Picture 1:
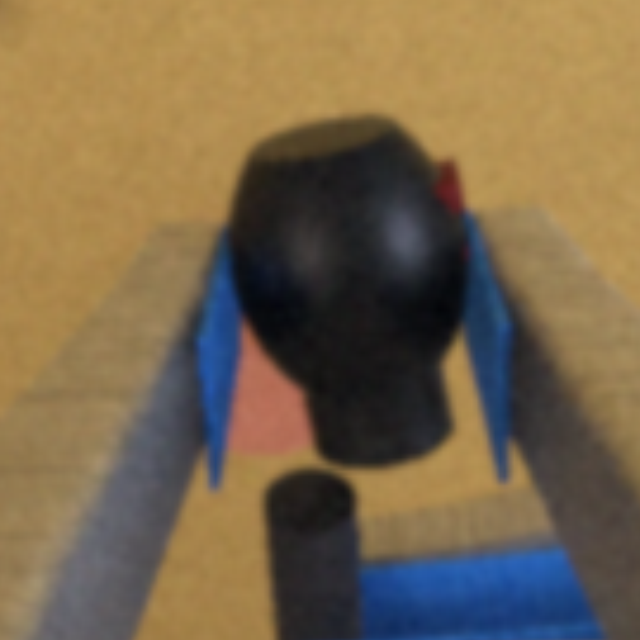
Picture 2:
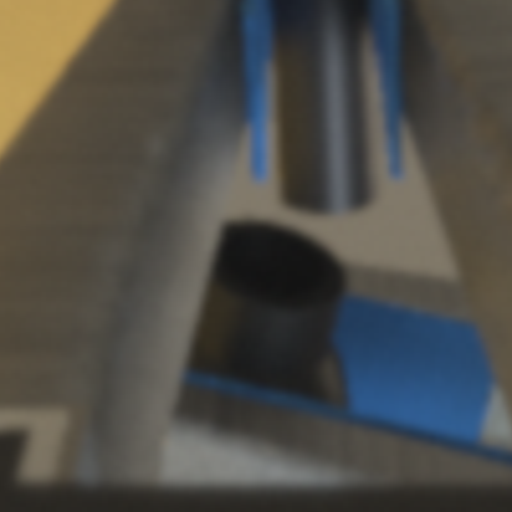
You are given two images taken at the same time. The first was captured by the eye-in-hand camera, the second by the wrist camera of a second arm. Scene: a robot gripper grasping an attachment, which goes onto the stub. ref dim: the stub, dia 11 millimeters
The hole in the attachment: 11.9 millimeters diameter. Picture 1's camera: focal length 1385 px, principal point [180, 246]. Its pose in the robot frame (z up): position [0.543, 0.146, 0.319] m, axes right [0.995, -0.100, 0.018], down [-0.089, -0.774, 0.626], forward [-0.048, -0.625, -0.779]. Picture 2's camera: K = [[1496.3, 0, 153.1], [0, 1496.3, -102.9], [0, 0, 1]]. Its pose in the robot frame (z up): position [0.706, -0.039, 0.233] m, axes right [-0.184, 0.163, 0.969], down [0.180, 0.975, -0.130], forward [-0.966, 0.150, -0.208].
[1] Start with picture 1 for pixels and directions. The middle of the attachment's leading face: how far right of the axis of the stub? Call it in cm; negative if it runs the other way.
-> 0.90

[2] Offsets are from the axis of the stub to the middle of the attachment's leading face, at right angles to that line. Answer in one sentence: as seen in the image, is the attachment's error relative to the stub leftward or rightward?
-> Its error is rightward.

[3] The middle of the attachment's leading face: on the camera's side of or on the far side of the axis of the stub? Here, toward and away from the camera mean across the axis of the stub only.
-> far side

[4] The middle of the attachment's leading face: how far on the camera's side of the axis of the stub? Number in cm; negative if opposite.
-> -0.61

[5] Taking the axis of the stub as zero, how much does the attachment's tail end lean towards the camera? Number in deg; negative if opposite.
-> -16

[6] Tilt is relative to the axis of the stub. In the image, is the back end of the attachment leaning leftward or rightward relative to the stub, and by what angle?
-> Leftward, 9°
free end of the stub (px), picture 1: [309, 499]
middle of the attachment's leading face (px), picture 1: [384, 437]
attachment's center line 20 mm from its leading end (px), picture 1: [351, 278]
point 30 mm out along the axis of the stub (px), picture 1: [295, 286]
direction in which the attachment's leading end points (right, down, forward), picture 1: [0.23, 0.93, 0.27]
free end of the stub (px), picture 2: [328, 195]
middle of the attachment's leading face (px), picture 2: [272, 261]
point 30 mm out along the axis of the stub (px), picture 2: [338, 443]
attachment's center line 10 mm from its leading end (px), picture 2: [252, 338]
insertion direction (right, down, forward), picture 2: [-0.06, -0.98, -0.17]
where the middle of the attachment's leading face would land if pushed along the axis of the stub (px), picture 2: [270, 228]
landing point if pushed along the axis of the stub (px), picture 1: [384, 461]

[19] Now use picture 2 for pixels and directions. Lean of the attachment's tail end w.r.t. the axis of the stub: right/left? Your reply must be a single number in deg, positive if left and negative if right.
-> 15

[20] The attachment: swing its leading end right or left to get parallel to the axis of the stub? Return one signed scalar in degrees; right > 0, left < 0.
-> -15
